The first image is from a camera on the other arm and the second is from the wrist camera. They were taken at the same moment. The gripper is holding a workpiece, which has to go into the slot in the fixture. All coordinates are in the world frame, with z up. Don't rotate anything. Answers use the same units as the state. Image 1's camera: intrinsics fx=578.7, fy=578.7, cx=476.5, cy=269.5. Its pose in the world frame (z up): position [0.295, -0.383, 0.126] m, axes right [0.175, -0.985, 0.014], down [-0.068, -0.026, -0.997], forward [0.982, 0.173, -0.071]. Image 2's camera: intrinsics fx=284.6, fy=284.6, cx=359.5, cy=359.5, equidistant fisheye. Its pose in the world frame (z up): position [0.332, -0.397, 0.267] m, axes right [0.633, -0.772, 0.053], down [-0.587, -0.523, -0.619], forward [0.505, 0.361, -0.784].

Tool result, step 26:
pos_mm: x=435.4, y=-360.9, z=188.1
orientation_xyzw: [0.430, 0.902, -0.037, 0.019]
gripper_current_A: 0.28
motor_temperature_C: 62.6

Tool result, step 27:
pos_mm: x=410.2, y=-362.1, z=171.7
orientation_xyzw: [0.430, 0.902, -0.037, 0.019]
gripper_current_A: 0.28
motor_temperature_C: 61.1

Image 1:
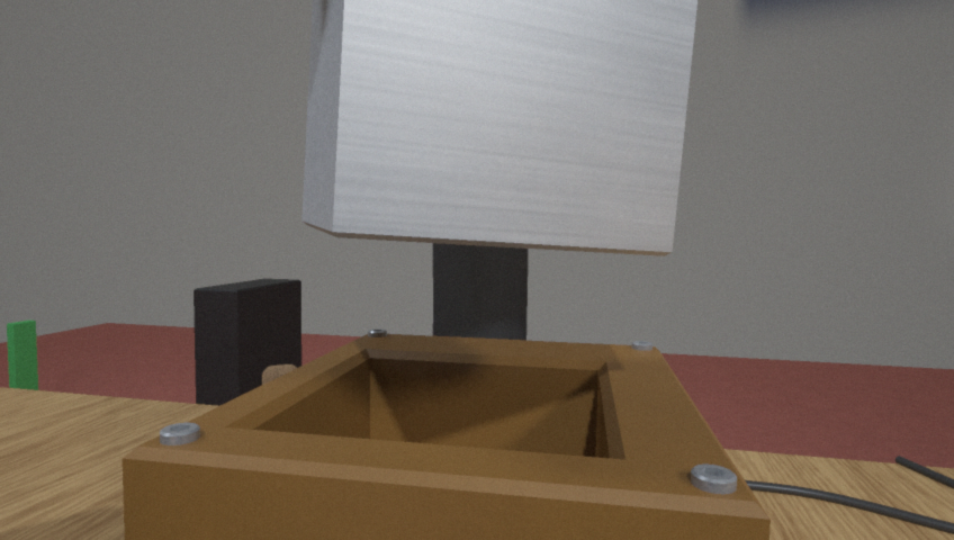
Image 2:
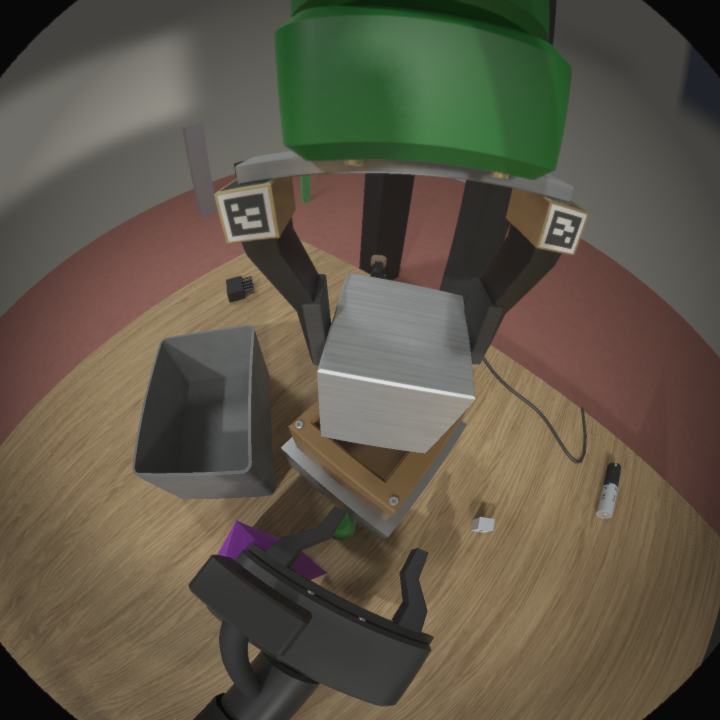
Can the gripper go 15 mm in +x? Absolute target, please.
x=425.2, y=-362.1, z=171.7
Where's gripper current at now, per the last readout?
0.28 A
